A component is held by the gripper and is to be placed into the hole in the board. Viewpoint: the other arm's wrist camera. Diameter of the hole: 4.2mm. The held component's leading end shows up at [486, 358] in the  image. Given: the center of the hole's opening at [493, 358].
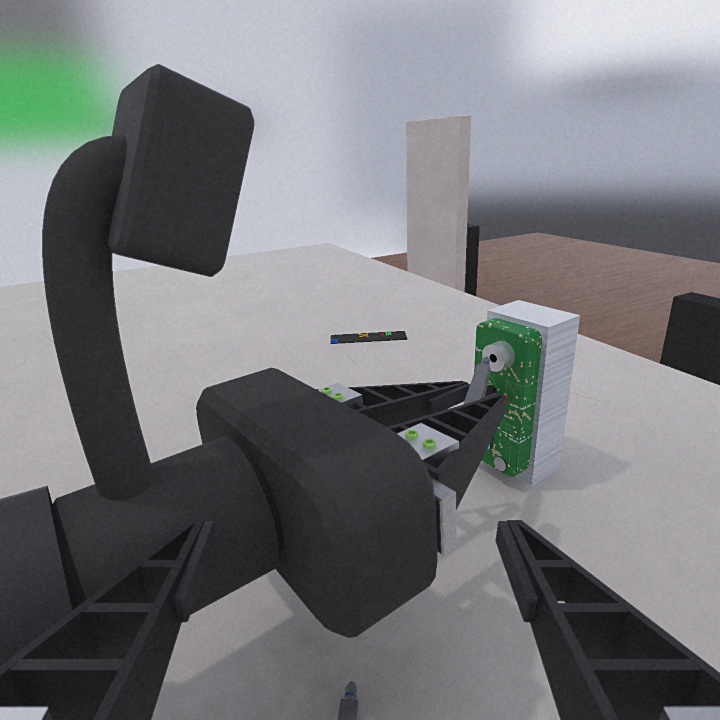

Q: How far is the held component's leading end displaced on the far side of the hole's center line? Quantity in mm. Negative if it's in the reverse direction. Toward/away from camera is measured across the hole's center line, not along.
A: 0

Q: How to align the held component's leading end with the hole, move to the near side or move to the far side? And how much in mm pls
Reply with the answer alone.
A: 0 mm

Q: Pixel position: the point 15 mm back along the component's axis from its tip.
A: [480, 380]

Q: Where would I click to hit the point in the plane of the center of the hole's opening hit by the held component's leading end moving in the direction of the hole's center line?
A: [491, 356]

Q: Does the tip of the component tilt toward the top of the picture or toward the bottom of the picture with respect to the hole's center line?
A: up

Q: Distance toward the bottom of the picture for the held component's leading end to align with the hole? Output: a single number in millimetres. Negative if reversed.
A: 1

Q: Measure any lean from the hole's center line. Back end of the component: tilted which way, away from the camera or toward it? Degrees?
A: Toward the camera, 17°

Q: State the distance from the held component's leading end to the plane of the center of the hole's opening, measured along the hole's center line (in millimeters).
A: 4

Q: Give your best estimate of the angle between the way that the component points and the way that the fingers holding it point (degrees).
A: 35

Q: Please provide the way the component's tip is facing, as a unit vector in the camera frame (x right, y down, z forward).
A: [0.36, -0.63, 0.68]

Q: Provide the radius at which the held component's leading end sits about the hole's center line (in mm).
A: 1
